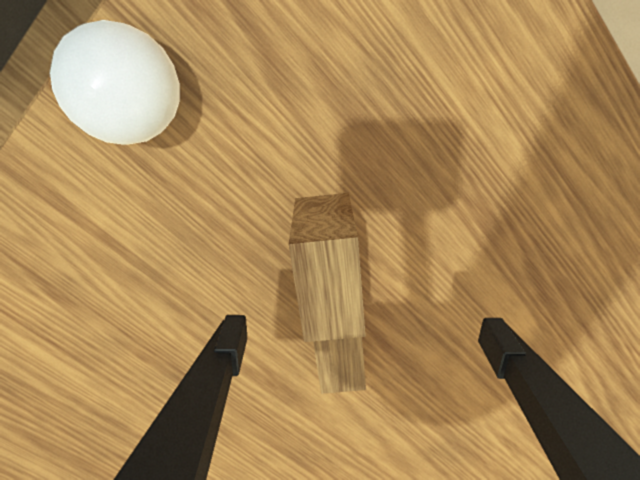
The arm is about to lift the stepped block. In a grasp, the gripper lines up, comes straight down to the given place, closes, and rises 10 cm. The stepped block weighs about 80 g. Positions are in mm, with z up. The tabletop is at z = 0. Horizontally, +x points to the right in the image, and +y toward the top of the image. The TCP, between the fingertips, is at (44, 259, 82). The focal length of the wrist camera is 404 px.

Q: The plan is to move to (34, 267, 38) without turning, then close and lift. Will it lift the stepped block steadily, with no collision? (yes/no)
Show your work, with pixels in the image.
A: Open fingertips: (240, 257) and (431, 259)
Their height above the table: 38 mm
Way in: clear.
The fingers overlap it by 20 mm from their tips.
Width at the pads: 31 mm
Once gripped, the pads press on it about 5° from head-on.
Weight: about 80 g
Center of mass: (331, 287), 27 mm horizontally from the middle of where it's gripped
The pads can hold that.
Answer: yes

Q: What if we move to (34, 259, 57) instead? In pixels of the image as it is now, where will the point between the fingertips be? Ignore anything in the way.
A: (337, 294)
